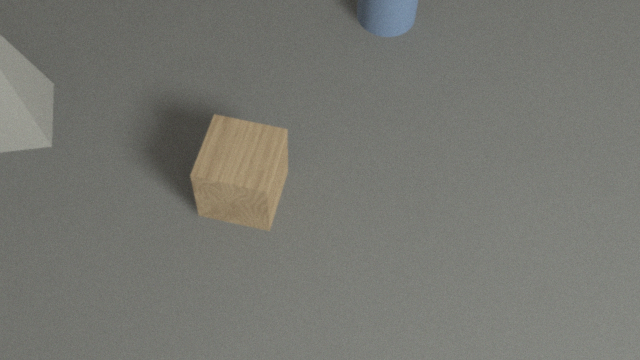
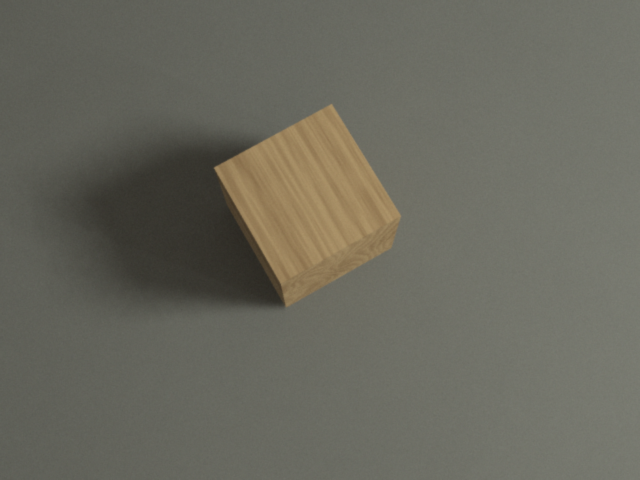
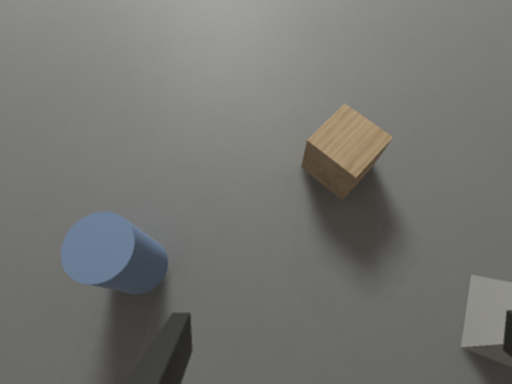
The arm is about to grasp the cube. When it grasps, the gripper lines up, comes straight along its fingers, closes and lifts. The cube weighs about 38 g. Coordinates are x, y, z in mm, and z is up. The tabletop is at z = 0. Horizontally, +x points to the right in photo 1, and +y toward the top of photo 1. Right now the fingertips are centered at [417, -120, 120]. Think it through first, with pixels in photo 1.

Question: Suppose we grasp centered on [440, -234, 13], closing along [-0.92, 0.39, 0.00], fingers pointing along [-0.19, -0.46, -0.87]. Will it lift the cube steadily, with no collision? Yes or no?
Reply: Open fingertips: [156, 150] and [307, 206]
Their height above the table: 13 mm
Way in: clear.
The fingers overlap it by 34 mm from their tips.
Width at the pads: 43 mm
Once gripped, the pads press on it head-on.
Weight: about 38 g
Center of mass: [242, 173]
The pads can hold that.
Answer: Yes
